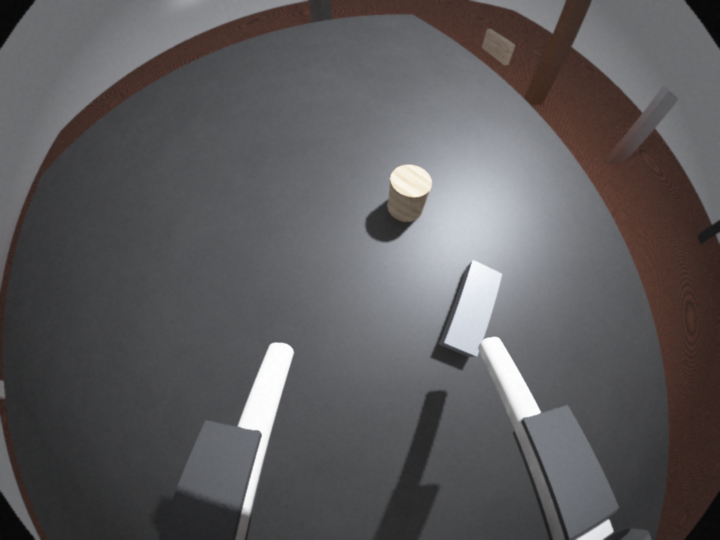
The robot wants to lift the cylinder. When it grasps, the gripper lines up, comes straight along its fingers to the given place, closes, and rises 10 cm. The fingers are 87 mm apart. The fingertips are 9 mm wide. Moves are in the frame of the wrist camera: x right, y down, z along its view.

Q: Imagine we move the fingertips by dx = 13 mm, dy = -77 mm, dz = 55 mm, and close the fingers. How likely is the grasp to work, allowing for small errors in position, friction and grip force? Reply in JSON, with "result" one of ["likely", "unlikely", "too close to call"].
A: {"result": "too close to call"}
